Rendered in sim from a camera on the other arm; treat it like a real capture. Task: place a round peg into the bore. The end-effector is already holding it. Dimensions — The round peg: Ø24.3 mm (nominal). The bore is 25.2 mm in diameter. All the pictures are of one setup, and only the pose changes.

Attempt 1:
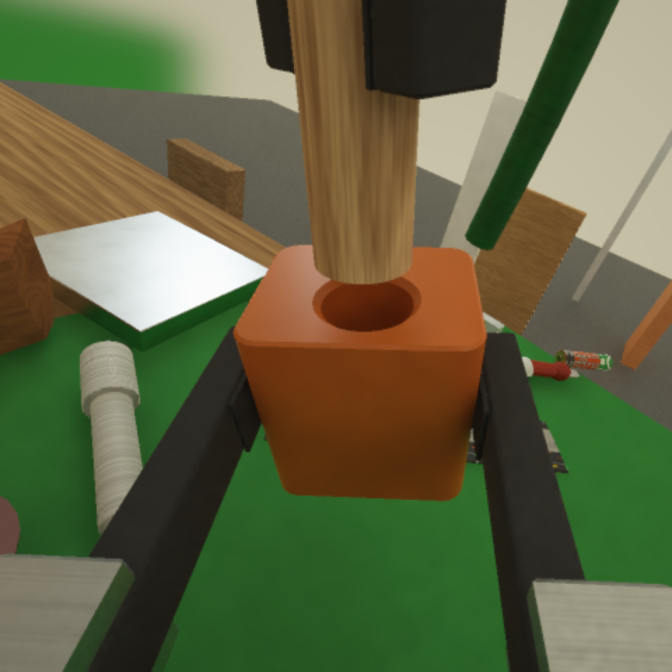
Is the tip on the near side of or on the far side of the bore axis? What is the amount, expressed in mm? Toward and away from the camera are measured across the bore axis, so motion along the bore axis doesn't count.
0.2 mm to the near side

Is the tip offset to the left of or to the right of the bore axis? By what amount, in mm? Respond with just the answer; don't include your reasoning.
0.4 mm left

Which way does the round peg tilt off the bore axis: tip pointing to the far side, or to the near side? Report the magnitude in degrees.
2° to the near side

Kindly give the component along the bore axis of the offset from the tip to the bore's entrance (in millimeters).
11.5

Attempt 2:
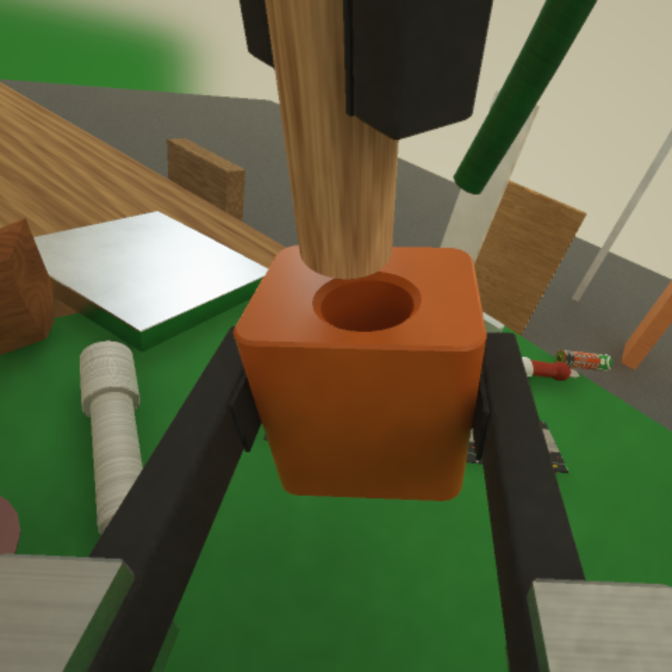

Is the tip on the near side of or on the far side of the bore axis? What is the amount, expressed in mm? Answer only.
8.3 mm to the far side

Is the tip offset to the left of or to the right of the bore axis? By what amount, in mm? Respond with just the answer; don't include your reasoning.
4.5 mm left

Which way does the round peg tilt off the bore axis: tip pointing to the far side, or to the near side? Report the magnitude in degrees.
10° to the far side

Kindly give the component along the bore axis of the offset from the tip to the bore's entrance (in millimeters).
10.5

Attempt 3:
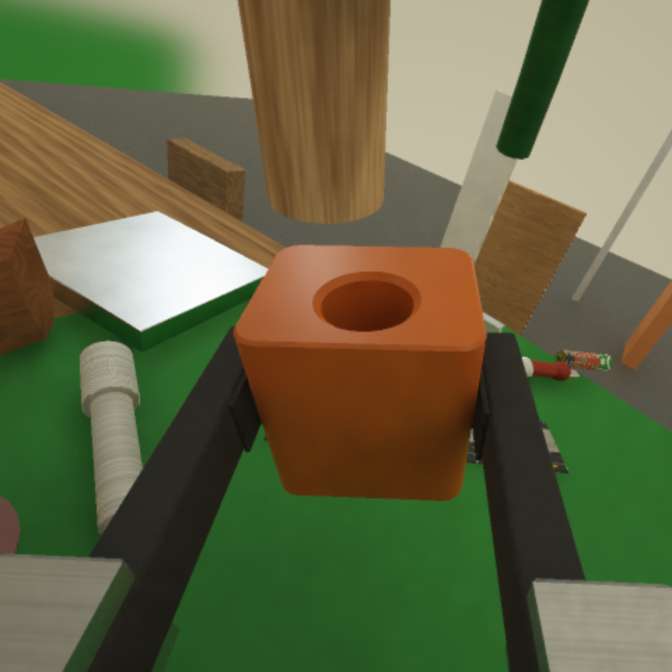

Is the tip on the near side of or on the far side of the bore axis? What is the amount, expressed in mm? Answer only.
4.1 mm to the near side

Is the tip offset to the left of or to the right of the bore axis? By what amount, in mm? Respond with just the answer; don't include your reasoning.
7.4 mm left

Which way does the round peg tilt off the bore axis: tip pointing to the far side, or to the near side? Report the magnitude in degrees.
4° to the far side

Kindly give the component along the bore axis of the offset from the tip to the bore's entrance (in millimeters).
29.4
